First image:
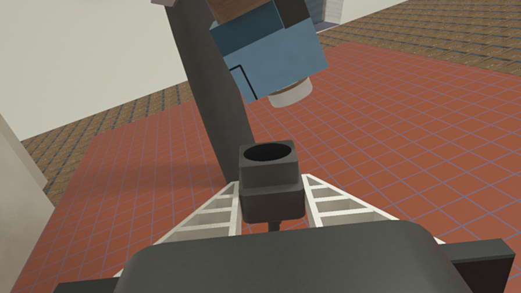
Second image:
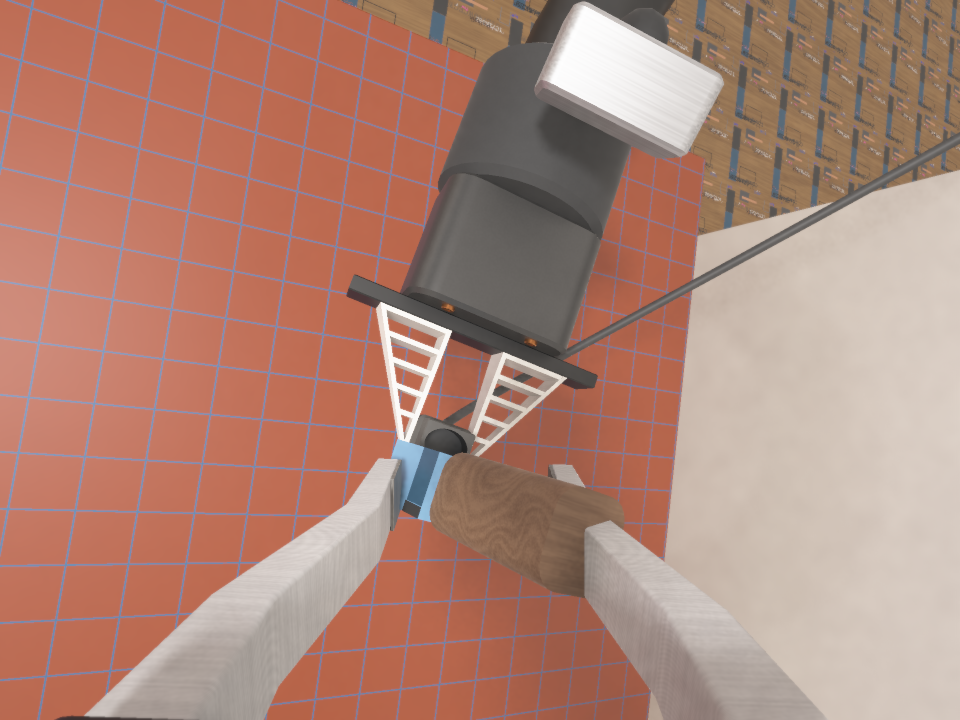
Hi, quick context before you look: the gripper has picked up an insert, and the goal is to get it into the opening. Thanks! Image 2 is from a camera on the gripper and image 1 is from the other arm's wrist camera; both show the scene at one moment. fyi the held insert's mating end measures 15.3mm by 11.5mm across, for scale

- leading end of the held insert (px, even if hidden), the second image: (413,474)
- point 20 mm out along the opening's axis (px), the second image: (460,449)
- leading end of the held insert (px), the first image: (292,97)
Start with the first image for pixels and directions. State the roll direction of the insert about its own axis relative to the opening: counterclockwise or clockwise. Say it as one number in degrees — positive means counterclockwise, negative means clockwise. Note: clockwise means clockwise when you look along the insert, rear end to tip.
1
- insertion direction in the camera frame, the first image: [0.09, 0.88, 0.47]
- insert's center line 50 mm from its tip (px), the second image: (507,511)
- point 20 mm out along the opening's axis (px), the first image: (261,95)
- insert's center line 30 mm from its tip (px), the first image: (255,13)
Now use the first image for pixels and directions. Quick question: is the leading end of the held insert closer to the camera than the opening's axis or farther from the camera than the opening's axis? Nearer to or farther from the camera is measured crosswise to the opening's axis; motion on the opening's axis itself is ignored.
farther
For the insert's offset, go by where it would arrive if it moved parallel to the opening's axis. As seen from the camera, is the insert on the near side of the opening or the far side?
far
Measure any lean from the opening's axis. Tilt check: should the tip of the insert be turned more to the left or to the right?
left
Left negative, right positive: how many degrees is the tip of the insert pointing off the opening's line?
19°
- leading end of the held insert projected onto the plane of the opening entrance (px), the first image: (294,132)
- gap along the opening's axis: 13.6 mm
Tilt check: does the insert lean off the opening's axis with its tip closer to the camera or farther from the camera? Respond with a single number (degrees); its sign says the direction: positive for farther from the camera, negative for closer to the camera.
1
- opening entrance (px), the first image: (267,151)
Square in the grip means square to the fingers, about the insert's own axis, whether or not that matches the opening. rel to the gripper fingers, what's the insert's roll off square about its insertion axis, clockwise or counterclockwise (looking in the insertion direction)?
clockwise
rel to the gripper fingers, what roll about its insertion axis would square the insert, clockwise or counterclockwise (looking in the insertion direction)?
counterclockwise
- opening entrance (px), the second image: (446,446)
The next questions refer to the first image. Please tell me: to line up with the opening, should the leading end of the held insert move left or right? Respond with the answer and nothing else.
left
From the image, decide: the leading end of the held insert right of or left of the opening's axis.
right
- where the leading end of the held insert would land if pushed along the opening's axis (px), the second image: (406,470)
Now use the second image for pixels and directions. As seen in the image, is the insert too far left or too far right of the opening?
Too far left
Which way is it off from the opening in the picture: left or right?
Left
